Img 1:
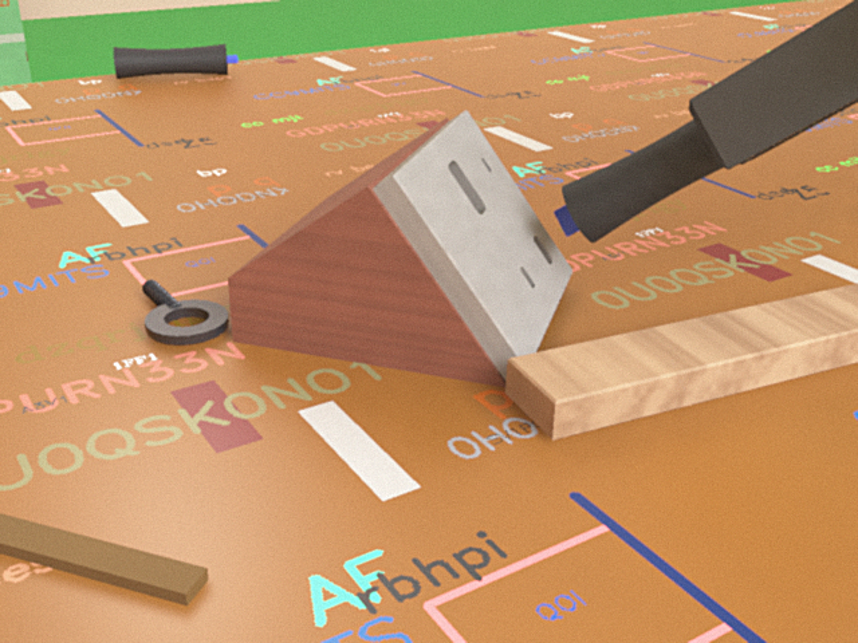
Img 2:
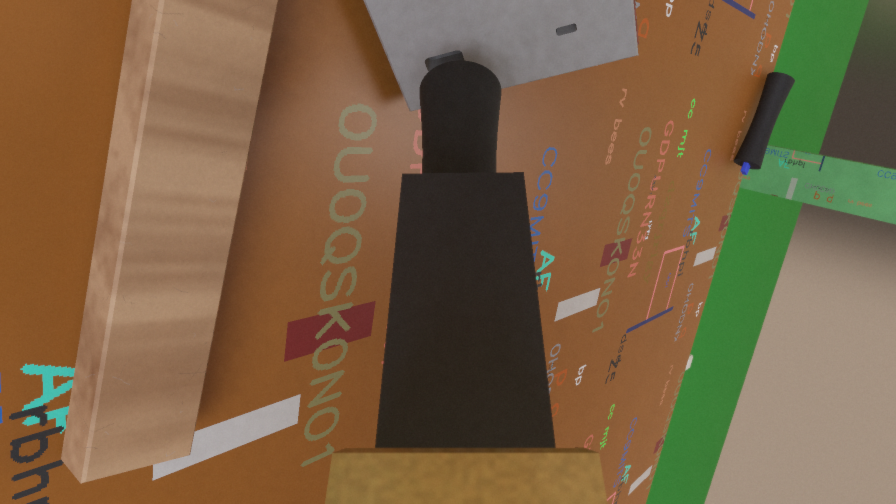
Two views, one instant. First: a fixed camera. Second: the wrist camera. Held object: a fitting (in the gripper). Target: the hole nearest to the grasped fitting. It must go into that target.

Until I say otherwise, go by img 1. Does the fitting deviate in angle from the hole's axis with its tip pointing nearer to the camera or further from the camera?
Nearer

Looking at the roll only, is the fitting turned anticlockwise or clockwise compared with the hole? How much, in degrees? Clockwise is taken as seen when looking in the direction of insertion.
15.5 degrees clockwise

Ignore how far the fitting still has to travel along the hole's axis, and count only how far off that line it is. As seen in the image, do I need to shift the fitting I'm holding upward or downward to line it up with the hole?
downward

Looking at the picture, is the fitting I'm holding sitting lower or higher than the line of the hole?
higher

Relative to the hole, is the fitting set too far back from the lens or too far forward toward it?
Too far forward toward the lens, 1.2 mm.
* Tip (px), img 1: (561,224)
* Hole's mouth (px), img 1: (542,250)
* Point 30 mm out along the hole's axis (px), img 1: (634,199)
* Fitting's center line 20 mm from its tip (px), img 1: (624,189)
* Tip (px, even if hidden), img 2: (460,77)
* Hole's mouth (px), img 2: (444,61)
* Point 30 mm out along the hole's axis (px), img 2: (441,140)
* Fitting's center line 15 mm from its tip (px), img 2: (459,119)
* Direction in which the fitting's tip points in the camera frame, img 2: [0.02, -0.78, 0.63]
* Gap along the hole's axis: 9.0 mm
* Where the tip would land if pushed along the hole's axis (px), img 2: (460,56)
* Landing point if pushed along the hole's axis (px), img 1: (534,238)

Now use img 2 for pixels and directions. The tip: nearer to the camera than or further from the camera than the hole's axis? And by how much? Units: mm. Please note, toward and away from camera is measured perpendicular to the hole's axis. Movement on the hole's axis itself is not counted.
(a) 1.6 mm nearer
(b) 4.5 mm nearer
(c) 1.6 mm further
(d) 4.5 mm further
a

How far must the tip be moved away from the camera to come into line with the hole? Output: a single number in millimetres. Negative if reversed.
+1.6
